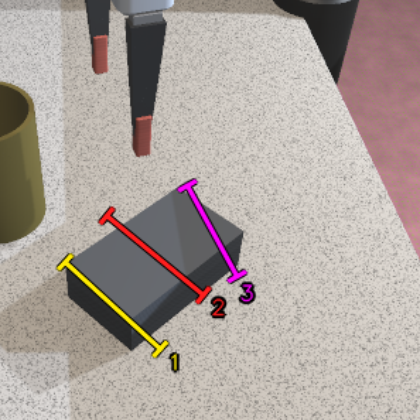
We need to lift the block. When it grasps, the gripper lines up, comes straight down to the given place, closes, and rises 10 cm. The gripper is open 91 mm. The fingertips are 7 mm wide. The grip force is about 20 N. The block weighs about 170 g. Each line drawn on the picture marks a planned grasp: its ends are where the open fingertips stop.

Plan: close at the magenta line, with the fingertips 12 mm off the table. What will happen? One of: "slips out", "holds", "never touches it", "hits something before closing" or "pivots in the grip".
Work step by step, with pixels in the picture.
Open fingertips: (187, 185) and (237, 276)
Way in: clear.
The fingers overlap it by 20 mm from their tips.
They meet a corner or a slope.
That's too steep for friction to hold.
Answer: slips out
